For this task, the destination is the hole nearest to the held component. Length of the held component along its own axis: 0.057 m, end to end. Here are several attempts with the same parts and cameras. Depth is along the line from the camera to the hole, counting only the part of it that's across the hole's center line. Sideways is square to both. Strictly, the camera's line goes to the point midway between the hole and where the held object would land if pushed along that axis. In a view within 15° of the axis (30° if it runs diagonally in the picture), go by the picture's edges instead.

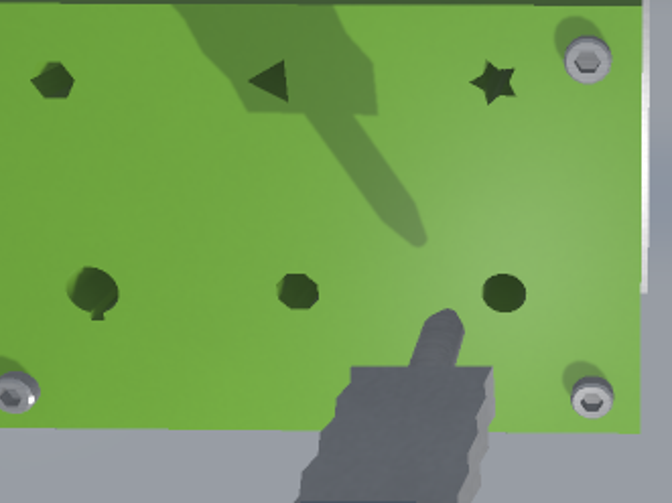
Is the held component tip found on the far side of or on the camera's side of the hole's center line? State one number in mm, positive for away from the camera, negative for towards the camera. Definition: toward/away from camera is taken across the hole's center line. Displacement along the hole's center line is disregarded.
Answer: +1.6

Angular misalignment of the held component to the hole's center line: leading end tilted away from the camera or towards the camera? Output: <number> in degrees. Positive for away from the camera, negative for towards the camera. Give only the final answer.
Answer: -1

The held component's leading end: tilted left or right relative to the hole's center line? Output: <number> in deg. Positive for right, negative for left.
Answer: -1

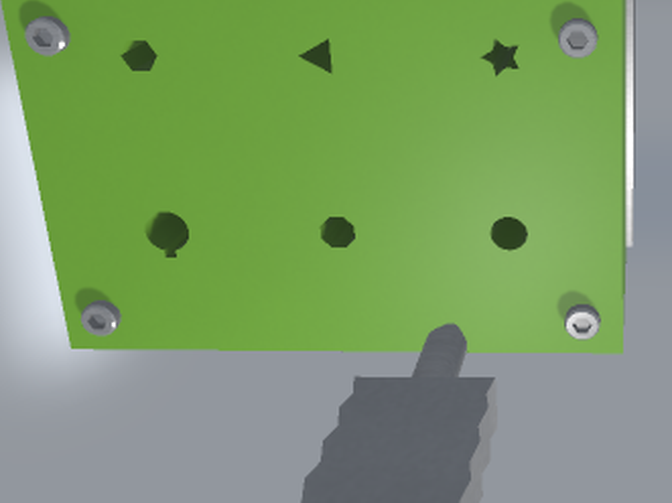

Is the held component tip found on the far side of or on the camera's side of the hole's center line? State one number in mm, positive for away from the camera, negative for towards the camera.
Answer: -1.0

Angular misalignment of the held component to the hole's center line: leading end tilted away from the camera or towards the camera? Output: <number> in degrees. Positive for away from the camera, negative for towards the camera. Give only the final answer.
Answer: +2

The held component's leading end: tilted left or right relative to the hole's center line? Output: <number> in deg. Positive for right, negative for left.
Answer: 0

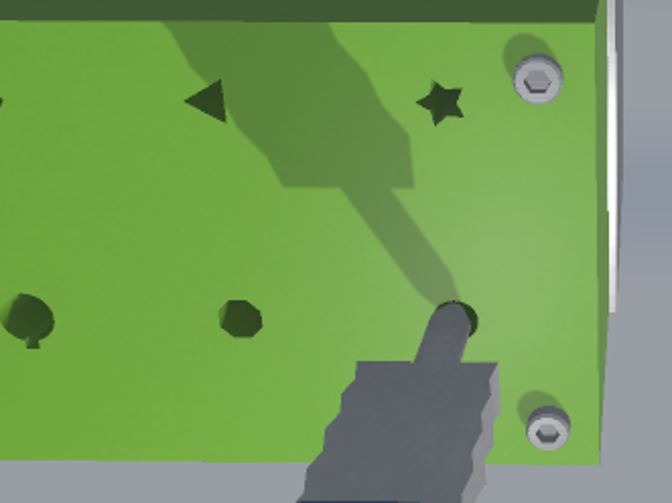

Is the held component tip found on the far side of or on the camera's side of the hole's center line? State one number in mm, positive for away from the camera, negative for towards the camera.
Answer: -1.2

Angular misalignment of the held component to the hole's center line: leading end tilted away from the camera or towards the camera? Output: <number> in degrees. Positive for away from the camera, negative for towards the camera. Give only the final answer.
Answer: -2

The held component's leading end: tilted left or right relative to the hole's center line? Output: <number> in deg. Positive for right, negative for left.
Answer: -1

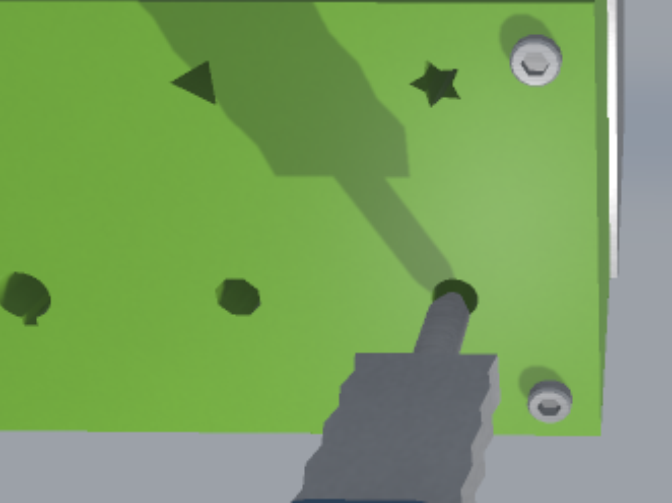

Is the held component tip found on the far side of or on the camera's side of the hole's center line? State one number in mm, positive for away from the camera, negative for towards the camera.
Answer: +0.2

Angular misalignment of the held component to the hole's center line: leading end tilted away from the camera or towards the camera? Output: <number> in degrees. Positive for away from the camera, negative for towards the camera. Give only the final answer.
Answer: 0

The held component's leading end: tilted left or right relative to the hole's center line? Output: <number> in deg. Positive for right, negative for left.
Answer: 0

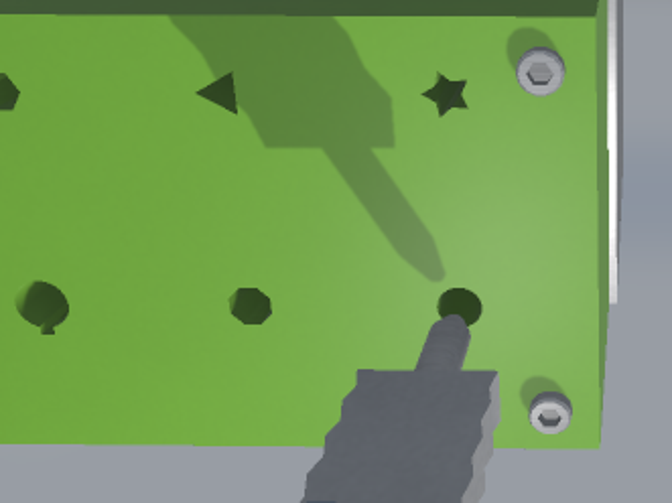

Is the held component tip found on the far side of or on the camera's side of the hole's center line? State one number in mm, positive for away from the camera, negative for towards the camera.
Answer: 0.0

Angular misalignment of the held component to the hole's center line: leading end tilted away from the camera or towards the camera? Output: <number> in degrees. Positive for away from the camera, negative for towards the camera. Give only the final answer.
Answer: 0

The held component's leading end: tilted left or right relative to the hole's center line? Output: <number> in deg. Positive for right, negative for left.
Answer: 0

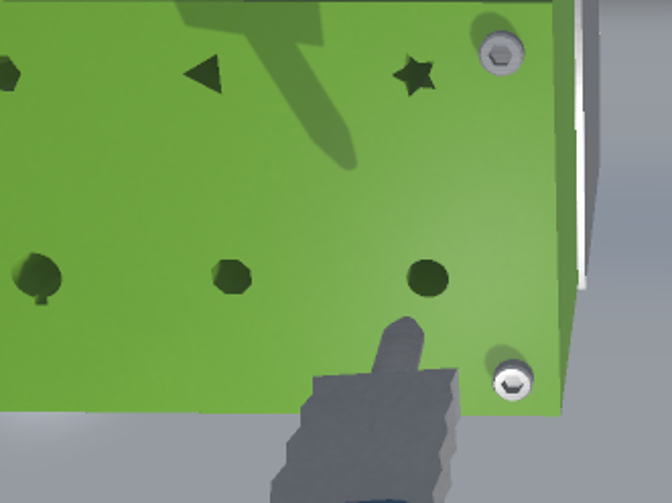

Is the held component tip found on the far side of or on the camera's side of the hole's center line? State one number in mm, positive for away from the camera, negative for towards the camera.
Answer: -0.1

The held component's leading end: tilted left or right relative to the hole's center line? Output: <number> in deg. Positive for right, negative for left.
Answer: -6

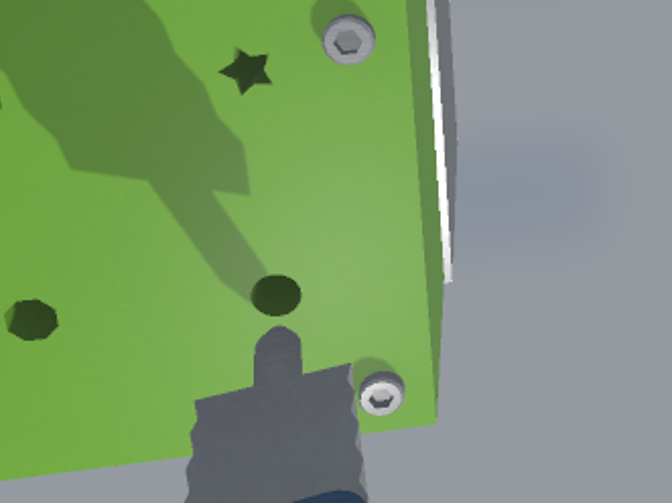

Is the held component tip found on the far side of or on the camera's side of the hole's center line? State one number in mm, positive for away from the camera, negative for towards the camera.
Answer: +3.0

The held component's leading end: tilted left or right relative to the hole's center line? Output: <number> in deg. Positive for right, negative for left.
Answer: -11
